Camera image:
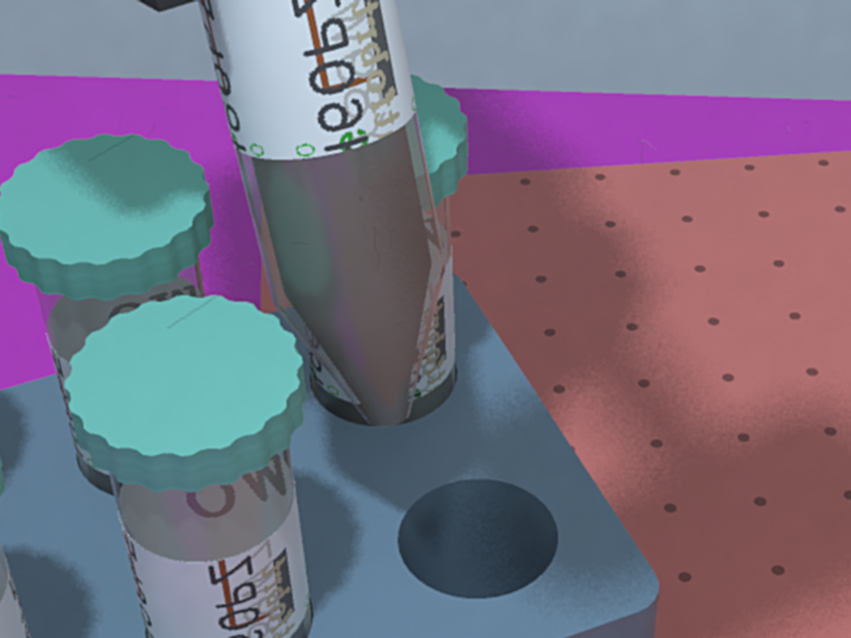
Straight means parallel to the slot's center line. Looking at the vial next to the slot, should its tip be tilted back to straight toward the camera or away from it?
Its tip should be tilted back away from the camera.
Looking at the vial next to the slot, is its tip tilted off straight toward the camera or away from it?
Its tip is tilted off toward the camera.
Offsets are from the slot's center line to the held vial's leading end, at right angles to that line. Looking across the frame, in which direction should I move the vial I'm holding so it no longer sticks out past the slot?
To the right.
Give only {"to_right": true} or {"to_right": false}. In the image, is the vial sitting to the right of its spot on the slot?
{"to_right": false}
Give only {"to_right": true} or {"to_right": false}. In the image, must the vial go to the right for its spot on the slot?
{"to_right": true}
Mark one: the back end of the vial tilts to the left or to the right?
left
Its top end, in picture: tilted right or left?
left
